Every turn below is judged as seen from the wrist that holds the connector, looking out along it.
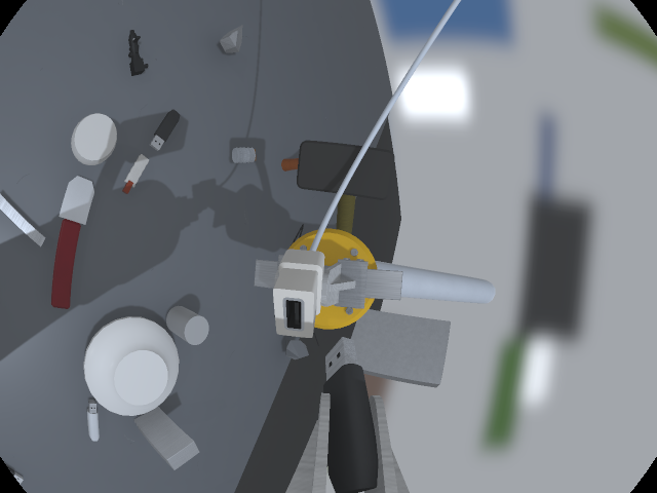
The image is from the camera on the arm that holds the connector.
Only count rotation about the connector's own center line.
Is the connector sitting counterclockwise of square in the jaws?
no

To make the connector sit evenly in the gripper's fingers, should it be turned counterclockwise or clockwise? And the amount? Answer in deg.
counterclockwise, 24 degrees
